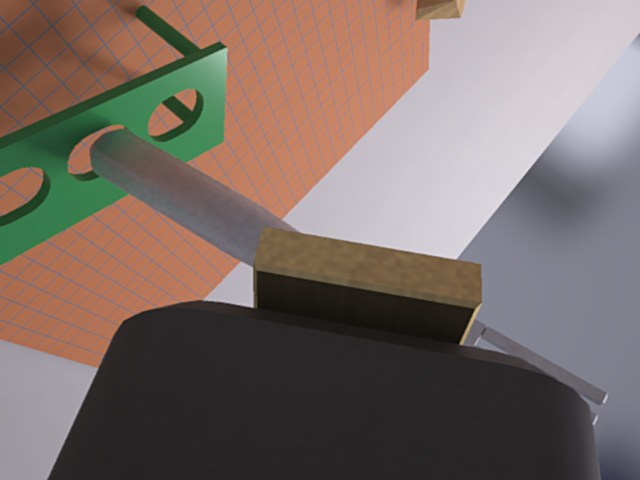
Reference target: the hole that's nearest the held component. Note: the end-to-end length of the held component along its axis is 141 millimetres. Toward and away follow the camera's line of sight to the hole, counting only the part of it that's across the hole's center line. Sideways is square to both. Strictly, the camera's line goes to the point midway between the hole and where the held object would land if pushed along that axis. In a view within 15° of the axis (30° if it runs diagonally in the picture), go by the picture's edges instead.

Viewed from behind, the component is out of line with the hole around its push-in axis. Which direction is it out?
Counterclockwise
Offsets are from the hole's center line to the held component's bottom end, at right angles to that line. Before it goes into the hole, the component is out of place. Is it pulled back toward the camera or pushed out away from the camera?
Pulled back
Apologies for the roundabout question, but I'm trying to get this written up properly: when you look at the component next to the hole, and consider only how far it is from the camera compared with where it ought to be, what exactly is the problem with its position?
It's too close to the camera
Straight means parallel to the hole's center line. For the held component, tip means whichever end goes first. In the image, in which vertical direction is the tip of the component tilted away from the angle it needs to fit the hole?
Down
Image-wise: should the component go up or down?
Down
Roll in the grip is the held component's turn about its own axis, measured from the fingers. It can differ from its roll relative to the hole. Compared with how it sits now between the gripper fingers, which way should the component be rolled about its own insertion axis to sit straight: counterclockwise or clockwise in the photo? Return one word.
clockwise
